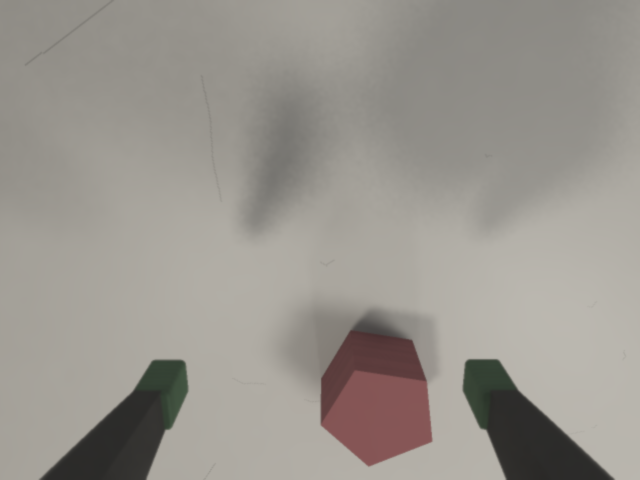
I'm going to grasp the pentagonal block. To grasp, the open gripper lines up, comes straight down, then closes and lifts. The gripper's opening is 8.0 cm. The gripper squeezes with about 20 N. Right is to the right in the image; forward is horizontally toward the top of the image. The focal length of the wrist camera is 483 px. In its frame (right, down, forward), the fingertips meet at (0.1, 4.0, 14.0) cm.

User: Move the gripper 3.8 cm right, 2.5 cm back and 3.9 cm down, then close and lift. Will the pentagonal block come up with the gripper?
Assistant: No

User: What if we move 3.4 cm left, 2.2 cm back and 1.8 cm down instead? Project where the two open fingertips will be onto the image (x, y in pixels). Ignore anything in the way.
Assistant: (107, 403) and (342, 402)

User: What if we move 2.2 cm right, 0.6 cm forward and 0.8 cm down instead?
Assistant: (266, 342) and (530, 341)

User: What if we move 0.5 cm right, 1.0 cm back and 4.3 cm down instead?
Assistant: (233, 335) and (443, 334)

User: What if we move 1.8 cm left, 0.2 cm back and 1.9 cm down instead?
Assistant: (149, 348) and (392, 348)
